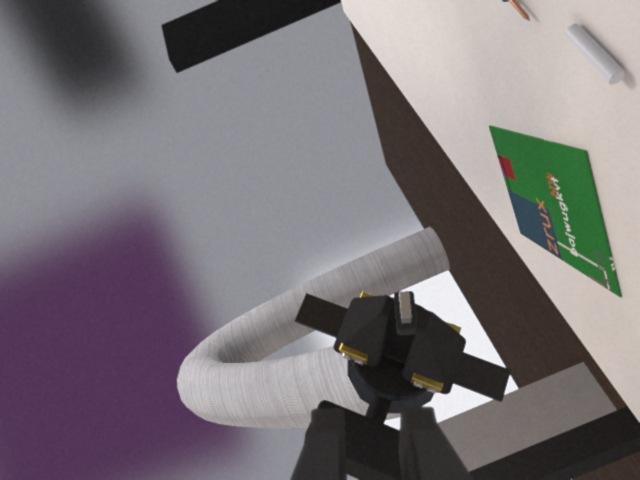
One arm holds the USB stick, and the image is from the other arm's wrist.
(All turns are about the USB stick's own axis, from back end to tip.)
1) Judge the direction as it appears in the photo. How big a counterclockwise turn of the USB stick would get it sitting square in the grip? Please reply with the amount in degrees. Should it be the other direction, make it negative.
-24
